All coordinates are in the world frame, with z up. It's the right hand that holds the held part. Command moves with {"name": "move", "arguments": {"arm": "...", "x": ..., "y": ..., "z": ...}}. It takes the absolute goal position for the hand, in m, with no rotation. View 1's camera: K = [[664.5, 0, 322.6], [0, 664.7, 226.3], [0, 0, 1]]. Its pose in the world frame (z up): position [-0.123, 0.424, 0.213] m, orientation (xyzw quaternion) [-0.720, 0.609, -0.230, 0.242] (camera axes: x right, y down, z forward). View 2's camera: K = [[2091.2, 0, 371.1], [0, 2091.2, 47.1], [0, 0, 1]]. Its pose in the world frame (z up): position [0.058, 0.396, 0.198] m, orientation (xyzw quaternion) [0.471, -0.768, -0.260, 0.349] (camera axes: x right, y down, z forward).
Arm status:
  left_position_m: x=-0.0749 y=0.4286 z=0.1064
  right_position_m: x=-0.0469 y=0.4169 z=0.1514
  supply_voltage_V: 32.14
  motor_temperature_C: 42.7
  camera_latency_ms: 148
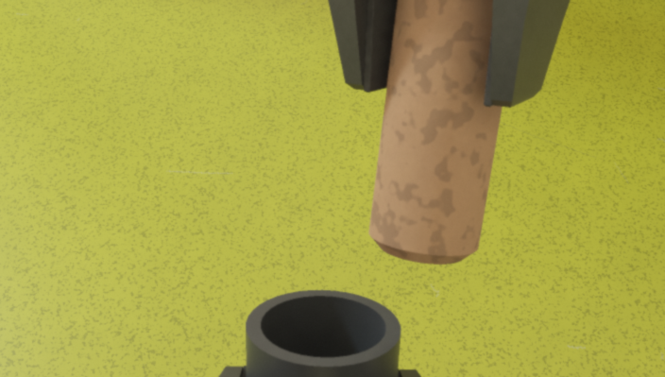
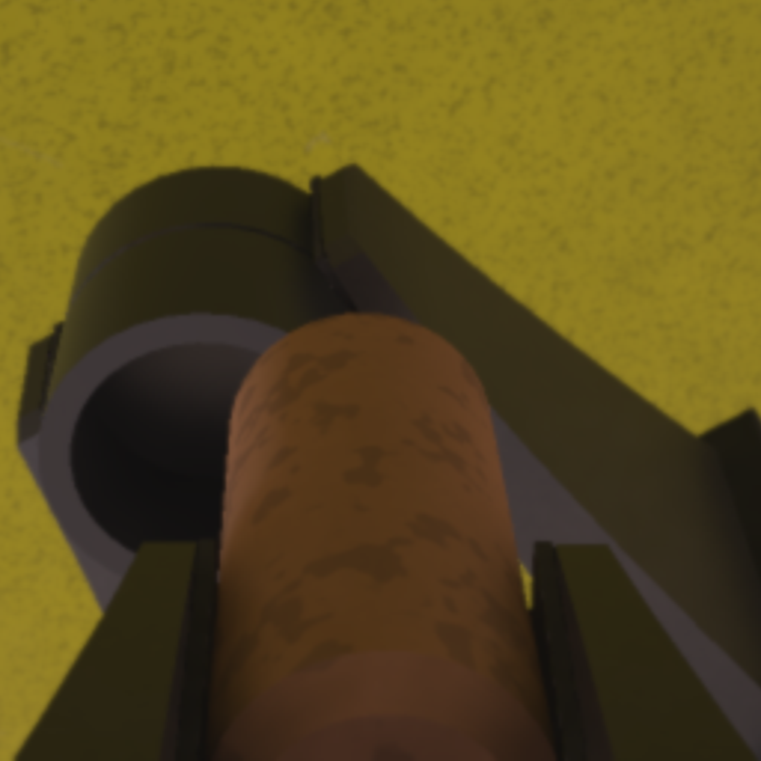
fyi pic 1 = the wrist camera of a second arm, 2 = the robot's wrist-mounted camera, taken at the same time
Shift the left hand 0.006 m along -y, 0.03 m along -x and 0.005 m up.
{"name": "move", "arguments": {"arm": "left", "x": -0.1049, "y": 0.4226, "z": 0.1114}}
